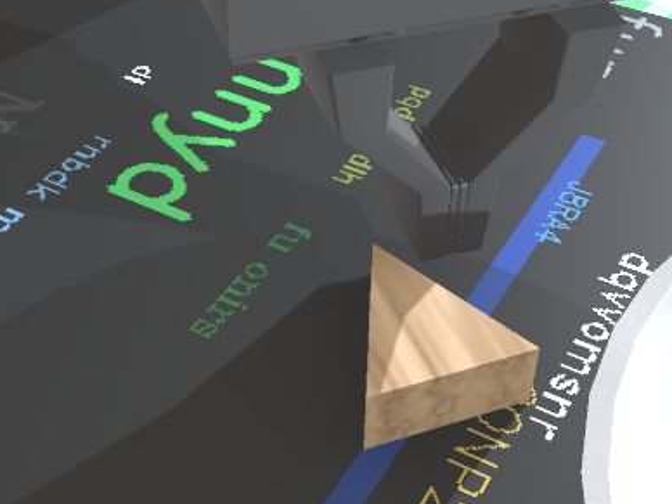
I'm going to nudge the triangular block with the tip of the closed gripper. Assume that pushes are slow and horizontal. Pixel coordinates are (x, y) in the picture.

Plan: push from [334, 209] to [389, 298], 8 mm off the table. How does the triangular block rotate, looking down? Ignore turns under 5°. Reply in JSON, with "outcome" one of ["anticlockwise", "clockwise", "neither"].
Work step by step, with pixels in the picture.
In the picture, it goes mostly down.
The center of mass is at [422, 352].
The push's line passes through the center of mass.
Pushing down, through the center of mass, slides it with almost no turn.
Answer: {"outcome": "neither"}
